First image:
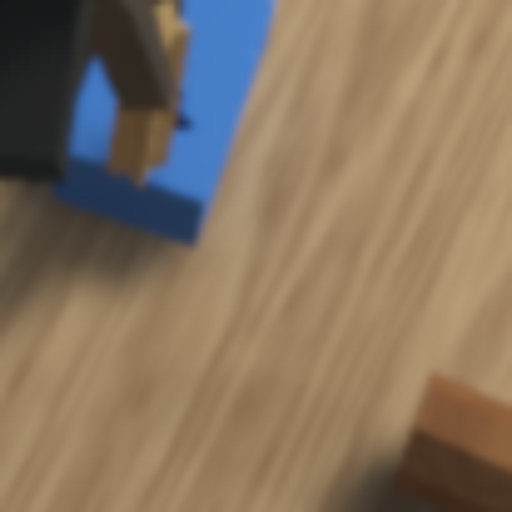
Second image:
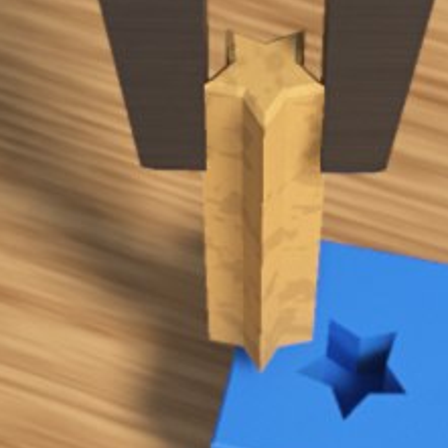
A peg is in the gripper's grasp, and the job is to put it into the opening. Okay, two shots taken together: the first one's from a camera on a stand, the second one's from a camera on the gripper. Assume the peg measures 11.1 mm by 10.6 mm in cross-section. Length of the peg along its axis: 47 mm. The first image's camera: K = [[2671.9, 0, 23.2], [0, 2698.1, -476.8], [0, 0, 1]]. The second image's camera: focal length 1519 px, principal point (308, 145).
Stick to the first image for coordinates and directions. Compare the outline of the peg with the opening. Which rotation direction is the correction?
Clockwise
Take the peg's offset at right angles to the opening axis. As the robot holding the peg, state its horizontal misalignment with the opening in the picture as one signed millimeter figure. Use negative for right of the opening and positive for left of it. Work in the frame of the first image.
+3.6 mm
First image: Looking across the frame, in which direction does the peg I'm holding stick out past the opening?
To the left.
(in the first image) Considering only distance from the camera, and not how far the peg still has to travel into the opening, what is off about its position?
It is too close to the camera
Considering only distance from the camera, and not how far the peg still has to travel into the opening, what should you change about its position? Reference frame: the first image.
Move it farther from the camera
